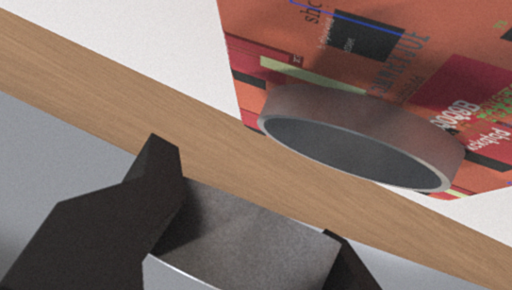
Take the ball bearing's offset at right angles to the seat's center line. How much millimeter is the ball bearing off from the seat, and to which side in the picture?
14.8 mm to the left

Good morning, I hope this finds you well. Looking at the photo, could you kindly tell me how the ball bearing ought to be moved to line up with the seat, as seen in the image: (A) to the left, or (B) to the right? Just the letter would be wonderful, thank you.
B

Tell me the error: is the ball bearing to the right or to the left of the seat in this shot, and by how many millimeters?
To the left, 14.8 millimeters

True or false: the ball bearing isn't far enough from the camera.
True
